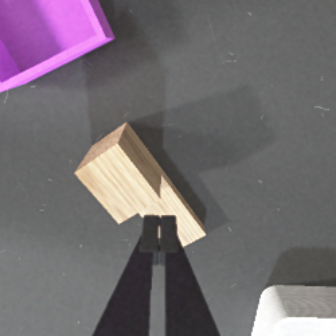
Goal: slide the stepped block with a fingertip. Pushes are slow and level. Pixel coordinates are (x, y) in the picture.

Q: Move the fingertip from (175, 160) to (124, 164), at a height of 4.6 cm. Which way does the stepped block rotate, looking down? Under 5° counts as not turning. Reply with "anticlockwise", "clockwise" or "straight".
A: anticlockwise
